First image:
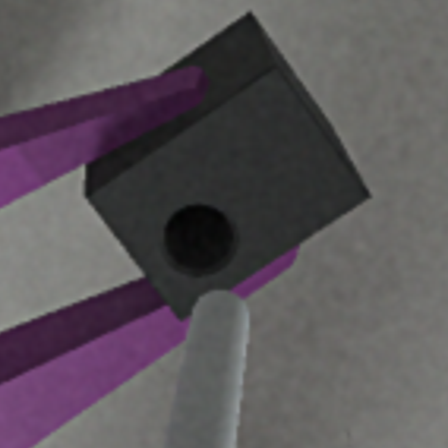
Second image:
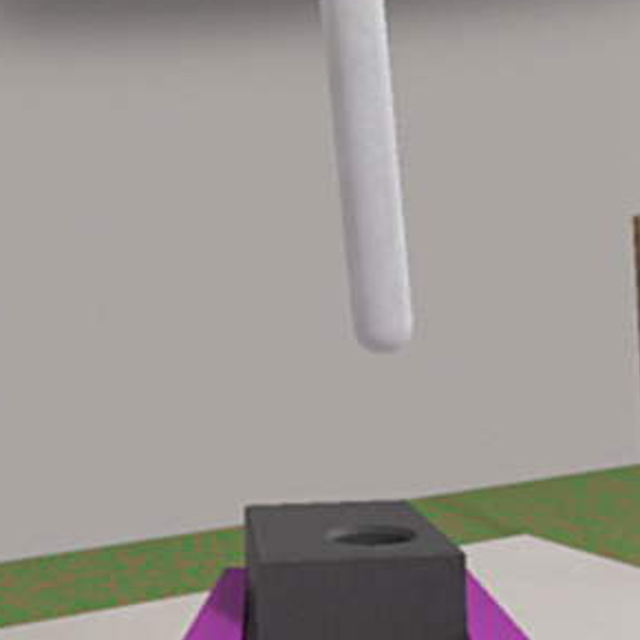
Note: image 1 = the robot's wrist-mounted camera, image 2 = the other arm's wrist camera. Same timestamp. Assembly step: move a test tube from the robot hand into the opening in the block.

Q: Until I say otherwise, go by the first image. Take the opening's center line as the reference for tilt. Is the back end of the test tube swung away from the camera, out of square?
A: No
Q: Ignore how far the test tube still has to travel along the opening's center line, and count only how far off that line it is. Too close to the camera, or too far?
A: Too far.
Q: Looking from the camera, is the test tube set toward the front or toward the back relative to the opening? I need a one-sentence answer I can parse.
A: It is set toward the back.
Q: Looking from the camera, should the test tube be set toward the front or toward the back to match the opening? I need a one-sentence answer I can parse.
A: It should be set toward the front.
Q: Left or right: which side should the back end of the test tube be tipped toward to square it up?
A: Right
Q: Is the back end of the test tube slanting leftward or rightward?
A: It slants leftward.
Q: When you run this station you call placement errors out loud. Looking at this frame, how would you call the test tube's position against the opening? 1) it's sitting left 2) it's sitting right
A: 2
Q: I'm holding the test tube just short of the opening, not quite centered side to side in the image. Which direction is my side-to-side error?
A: Rightward.
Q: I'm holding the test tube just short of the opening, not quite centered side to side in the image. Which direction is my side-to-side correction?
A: Leftward.
